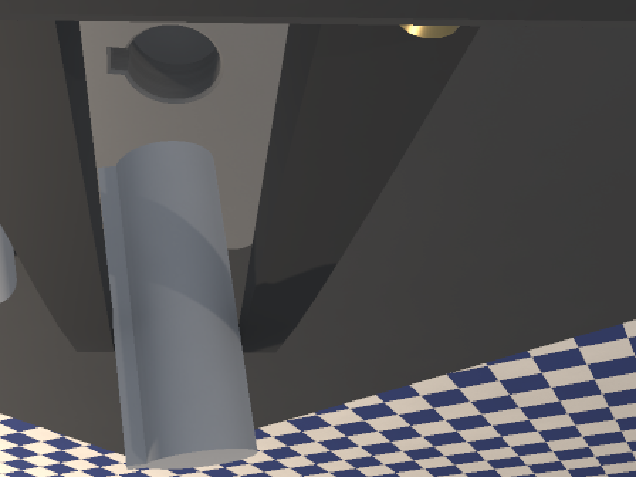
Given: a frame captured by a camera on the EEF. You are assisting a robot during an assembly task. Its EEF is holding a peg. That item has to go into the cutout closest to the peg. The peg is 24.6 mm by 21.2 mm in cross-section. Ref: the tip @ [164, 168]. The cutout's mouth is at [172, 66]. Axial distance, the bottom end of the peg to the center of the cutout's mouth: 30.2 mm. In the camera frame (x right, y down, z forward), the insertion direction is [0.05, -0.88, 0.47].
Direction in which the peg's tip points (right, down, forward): [-0.12, -0.94, 0.31]
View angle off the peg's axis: 60 deg
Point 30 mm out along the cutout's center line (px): [164, 167]
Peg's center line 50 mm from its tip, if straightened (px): [146, 383]
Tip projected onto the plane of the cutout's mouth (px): [172, 66]
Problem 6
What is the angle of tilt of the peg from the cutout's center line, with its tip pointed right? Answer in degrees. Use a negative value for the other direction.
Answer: -11
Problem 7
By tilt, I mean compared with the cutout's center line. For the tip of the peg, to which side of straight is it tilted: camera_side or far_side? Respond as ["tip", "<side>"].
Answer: ["tip", "camera_side"]
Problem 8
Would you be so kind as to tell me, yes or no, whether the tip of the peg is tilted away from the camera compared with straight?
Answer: No
